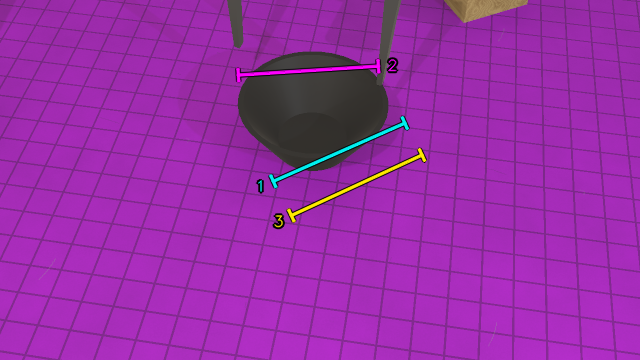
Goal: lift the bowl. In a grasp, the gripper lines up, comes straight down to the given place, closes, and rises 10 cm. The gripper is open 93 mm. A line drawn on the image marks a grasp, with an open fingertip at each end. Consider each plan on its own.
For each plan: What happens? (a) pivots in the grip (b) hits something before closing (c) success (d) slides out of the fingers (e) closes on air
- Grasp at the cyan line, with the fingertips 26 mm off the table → d
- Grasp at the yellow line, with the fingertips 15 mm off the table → e
